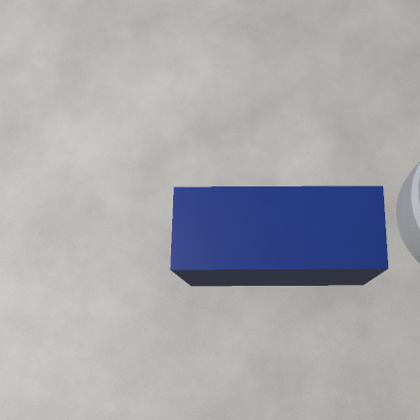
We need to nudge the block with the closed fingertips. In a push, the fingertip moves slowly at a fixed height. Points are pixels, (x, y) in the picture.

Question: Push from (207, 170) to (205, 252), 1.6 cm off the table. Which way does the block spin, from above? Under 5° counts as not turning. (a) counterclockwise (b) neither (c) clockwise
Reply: a
